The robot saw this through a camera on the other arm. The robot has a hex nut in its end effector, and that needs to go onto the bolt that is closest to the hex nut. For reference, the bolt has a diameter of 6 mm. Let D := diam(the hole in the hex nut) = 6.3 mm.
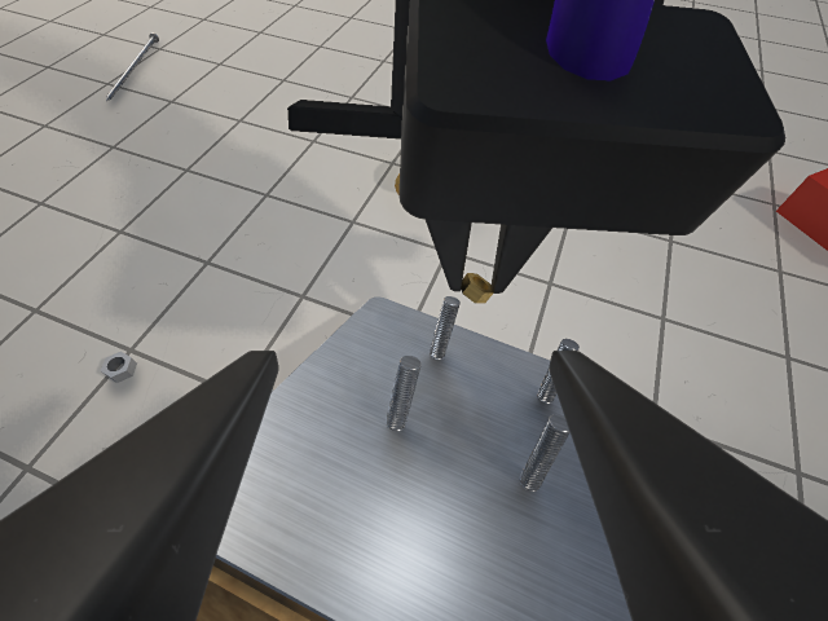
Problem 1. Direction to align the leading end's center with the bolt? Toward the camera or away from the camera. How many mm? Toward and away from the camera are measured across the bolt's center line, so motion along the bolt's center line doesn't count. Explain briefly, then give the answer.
Leading end at (471, 293), bolt at (452, 300)
Gap along the axis ≈ 2.8 mm
Pushed straight on, it lands at (469, 301)
Its miss has a component of 4.4 px away from the camera
Scale that way ≈ 1.42 px/mm
Offset = 4.4 / 1.42 = 3.1 mm
=> 3.1 mm toward
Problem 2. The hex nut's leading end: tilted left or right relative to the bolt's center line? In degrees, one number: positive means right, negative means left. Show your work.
Leading end at (471, 293)
10 mm back along its center line: (489, 272)
If it were straight, that would be at (479, 267)
The difference has a component of 10.3 px right
At about 3.08 px/mm, that's 10.3 / 3.08 = 3.3 mm
Its rear end leans asin(3.3 / 10) = 19° that way, so its leading end points left
=> -19
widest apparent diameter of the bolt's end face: 17 px
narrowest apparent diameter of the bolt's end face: 8 px
